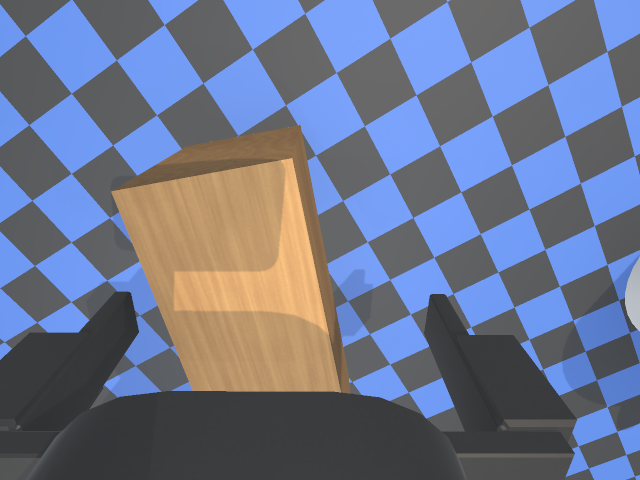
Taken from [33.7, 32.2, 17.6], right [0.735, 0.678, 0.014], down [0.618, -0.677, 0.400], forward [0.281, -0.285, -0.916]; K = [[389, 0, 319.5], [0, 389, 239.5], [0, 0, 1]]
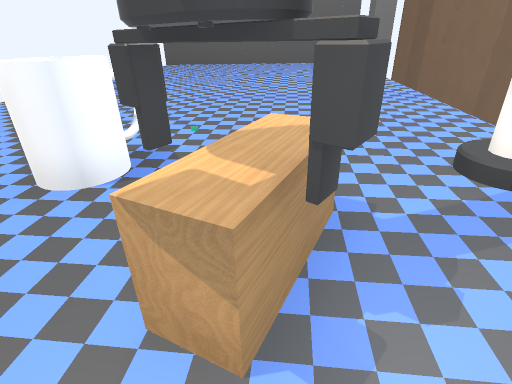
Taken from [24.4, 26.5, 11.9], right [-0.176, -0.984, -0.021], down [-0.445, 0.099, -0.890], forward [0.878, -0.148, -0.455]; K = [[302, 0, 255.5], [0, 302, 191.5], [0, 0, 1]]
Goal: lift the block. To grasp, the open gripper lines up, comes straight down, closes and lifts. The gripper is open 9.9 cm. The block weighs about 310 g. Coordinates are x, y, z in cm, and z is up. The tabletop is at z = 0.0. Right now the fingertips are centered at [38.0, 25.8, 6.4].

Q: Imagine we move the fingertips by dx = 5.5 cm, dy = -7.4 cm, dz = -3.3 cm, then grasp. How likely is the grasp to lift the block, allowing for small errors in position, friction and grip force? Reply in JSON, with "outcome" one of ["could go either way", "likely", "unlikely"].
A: {"outcome": "could go either way"}

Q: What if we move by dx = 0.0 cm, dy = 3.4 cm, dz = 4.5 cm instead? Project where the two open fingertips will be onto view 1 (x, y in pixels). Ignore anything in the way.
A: [135, 331] and [603, 334]

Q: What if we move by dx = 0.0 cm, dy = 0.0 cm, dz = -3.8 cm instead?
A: [173, 261] and [403, 264]

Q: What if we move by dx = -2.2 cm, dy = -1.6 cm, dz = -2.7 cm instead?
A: [95, 267] and [343, 269]

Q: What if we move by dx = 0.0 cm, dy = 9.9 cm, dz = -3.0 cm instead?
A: [333, 77] and [621, 82]
